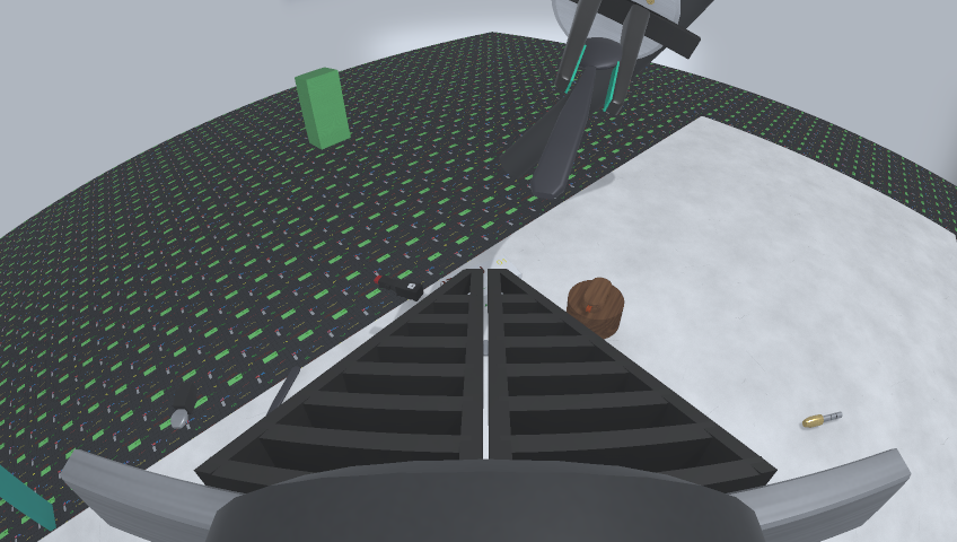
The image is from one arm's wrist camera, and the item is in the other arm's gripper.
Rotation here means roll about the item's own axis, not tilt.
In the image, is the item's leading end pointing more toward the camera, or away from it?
Toward

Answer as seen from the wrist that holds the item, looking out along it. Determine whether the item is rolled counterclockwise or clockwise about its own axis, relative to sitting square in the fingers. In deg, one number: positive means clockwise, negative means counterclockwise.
22

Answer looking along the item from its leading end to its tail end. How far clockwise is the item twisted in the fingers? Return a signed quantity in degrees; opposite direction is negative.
-22

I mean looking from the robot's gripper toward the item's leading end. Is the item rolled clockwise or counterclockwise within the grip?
Clockwise

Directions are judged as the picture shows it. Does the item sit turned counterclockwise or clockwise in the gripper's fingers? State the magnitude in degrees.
Counterclockwise, 22°
